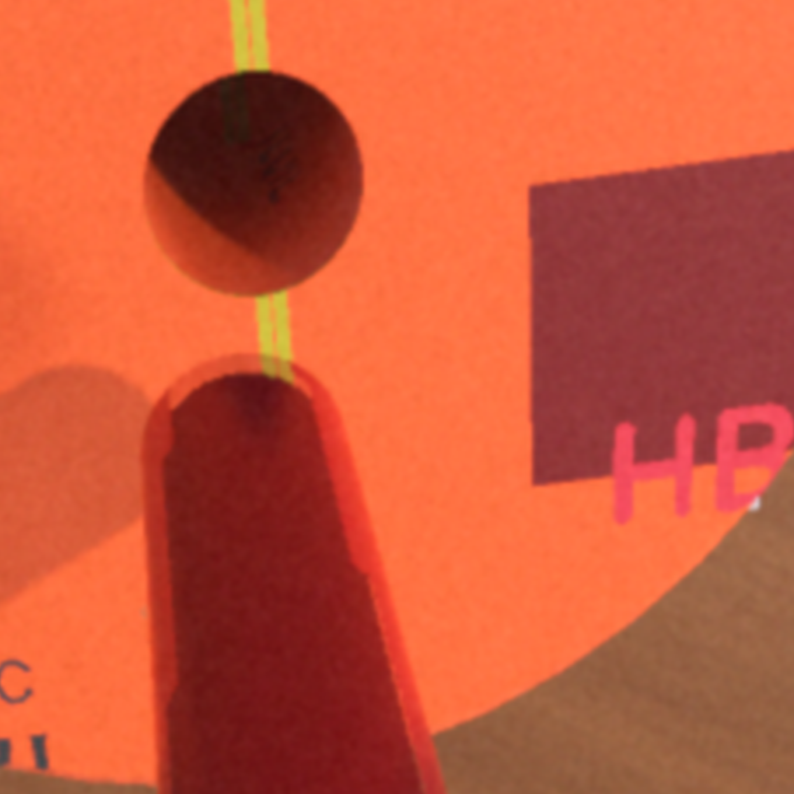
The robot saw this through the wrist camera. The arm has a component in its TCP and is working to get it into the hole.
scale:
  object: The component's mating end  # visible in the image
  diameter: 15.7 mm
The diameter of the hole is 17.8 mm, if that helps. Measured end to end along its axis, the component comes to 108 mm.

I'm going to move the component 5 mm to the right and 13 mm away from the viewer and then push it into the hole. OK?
Not yet. That move goes the wrong way. Shift the component 5 mm to the right and 13 mm toward the viewer. Then guide it straight in.
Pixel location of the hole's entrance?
(253, 187)
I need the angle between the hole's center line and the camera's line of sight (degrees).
16
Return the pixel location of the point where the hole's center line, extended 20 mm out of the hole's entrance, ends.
(270, 264)
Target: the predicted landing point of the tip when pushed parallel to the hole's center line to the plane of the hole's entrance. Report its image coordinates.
(228, 358)
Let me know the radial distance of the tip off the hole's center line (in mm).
14
